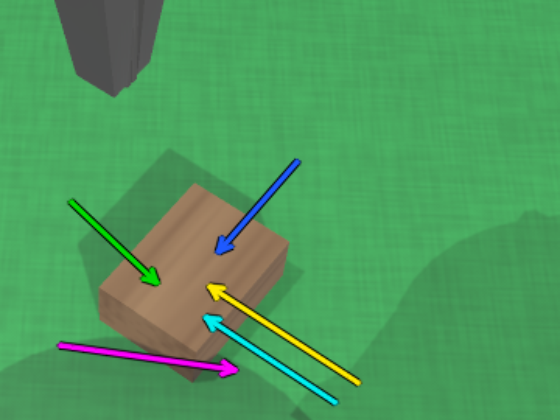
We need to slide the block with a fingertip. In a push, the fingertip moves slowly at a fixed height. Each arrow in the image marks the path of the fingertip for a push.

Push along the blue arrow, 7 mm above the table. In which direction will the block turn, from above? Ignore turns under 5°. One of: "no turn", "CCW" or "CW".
no turn
